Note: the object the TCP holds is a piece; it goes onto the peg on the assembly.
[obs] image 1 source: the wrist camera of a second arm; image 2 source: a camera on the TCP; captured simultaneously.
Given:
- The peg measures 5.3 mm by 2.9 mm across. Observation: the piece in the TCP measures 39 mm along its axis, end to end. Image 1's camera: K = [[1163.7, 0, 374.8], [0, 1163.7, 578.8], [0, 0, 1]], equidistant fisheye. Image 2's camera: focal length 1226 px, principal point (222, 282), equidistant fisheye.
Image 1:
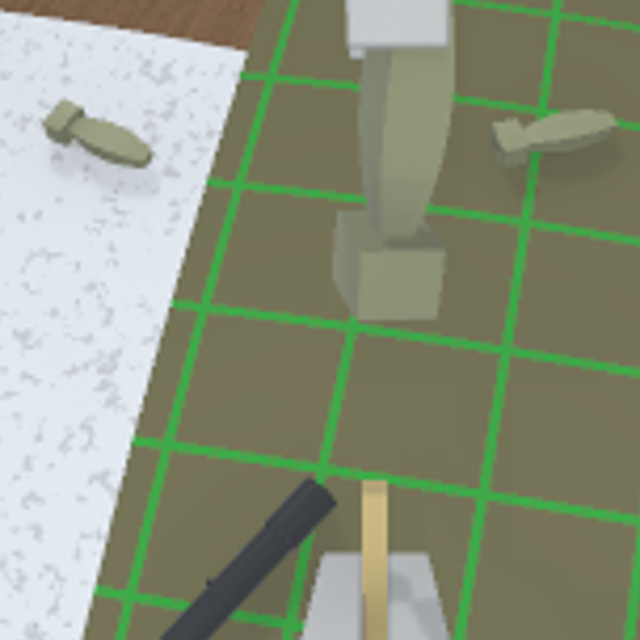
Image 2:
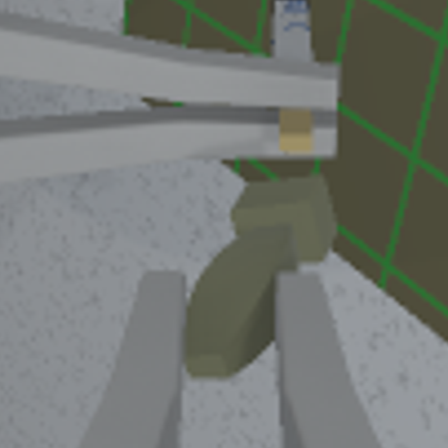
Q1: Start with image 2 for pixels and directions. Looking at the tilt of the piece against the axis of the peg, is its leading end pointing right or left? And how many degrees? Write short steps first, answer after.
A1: Leading end at (292, 207)
30 mm back along its center line: (228, 325)
If it were straight, that would be at (295, 311)
The difference has a component of 67.7 px left
At about 8.4 px/mm, that's 67.7 / 8.4 = 8.1 mm
Its rear end leans asin(8.1 / 30) = 16° that way, so its leading end points right
Answer: Right, 16°
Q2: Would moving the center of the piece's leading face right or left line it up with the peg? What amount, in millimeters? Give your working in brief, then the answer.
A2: Leading end at (292, 207), peg at (296, 143)
Gap along the axis ≈ 22.4 mm
Pushed straight on, it lands at (290, 148)
Its miss has a component of 5.6 px left
Scale that way ≈ 6.4 px/mm
Offset = 5.6 / 6.4 = 0.9 mm
Answer: Right, 0.9 mm
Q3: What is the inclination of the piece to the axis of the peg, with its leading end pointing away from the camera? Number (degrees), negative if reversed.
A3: -4
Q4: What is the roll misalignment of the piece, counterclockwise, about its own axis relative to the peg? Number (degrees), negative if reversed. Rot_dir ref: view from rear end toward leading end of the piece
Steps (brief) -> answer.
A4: Across its leading end, its midline runs from (253, 211) to (332, 203)
Matched to the peg, that would run from (252, 201) to (333, 213)
So it's rolled about 15° counterclockwise
Answer: +15
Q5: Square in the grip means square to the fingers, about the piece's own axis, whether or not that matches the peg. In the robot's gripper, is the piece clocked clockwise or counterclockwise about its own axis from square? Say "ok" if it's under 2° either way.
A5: Counterclockwise
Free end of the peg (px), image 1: (375, 487)
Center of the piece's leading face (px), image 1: (383, 298)
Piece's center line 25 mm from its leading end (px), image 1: (406, 79)
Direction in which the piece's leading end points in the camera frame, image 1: [-0.09, 0.77, 0.63]
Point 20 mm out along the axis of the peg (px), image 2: (298, 194)
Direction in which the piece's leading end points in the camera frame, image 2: [0.30, -0.52, 0.80]
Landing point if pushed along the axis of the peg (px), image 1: (382, 489)
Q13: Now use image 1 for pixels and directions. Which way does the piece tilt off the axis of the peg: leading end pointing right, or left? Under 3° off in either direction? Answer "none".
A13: Left
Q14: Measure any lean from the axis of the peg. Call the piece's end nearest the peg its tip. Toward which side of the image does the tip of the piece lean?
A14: Left
